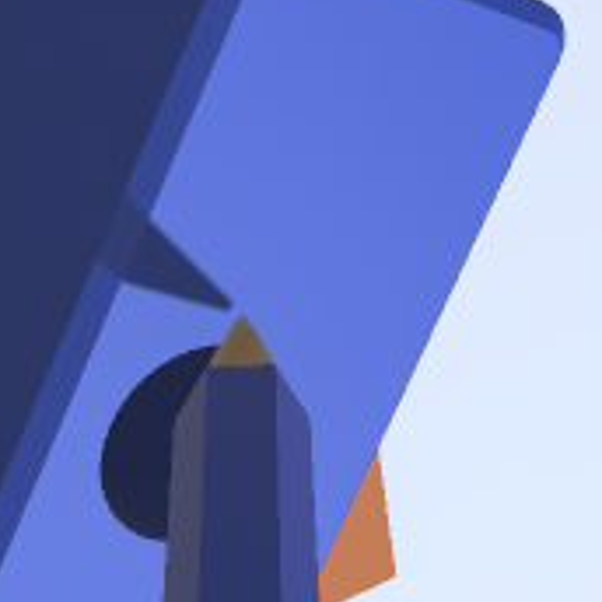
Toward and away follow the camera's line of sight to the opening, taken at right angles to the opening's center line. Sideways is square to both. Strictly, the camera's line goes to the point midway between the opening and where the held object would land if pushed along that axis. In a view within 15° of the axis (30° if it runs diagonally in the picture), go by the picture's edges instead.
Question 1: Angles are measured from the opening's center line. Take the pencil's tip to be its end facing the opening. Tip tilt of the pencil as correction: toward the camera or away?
As correction, the tip should be tilted 25.2° toward the camera.

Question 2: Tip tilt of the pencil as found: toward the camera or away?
As found, the tip is tilted 25.2° away from the camera.

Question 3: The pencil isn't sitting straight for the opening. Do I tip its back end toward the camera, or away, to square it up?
Away

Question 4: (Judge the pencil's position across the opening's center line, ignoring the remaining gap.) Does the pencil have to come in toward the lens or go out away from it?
out

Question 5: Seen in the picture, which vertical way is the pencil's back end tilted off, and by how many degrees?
Down, 17.3°

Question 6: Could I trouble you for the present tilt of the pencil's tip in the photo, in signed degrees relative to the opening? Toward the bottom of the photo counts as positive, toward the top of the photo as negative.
-17.3°

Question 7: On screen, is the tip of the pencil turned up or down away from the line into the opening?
up

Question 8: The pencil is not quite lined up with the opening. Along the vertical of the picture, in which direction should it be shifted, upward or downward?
Downward

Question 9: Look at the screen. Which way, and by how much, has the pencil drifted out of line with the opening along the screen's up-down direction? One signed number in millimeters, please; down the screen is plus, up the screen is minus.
-9 mm
